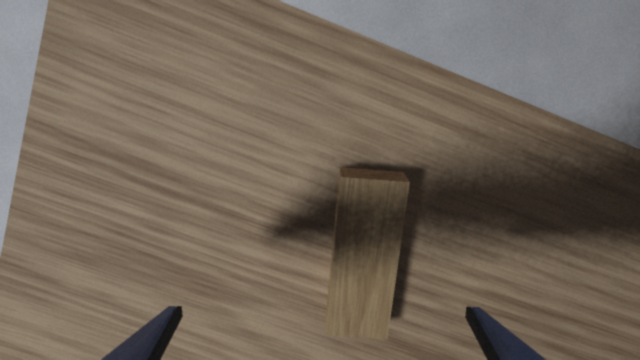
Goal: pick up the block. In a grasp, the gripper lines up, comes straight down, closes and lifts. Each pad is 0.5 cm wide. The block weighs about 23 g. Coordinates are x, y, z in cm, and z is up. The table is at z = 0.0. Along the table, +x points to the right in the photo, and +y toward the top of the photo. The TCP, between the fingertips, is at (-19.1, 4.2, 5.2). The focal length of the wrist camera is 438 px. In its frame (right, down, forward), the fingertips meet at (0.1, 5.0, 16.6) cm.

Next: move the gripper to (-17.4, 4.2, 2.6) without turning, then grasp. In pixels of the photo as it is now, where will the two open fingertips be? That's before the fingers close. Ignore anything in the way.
(238, 275) and (484, 276)

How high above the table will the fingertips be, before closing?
2.6 cm

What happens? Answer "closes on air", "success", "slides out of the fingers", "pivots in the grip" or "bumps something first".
closes on air
